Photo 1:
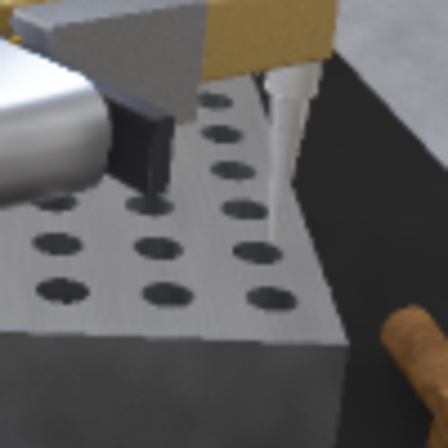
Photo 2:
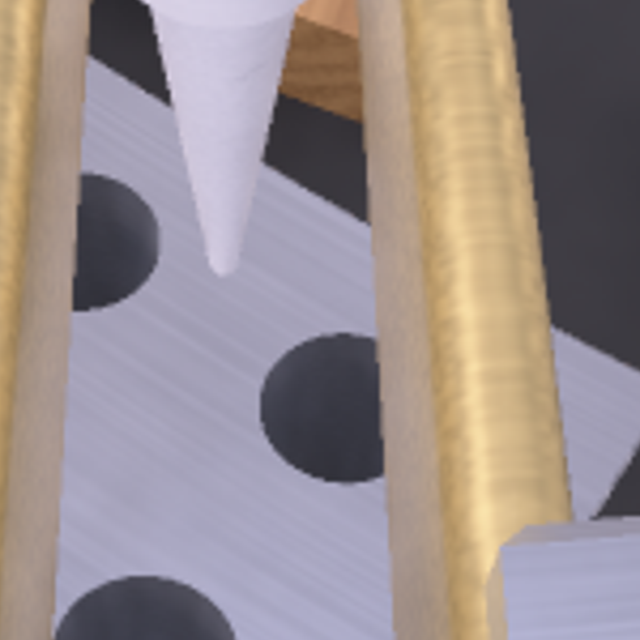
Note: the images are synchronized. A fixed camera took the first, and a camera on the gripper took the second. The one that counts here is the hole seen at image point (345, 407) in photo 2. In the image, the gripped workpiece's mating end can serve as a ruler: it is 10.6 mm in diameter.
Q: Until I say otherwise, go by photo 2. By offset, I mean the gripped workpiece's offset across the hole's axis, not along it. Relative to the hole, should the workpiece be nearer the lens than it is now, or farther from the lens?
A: Nearer
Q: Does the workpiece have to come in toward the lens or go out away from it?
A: in
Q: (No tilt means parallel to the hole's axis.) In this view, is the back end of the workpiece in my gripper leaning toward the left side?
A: Yes
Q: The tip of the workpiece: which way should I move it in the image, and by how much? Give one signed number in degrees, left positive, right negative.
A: 2°
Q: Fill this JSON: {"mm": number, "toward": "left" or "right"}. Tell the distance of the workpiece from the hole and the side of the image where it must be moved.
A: {"mm": 12, "toward": "right"}
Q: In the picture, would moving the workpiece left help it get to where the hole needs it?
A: No
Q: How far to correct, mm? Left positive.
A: -12 mm
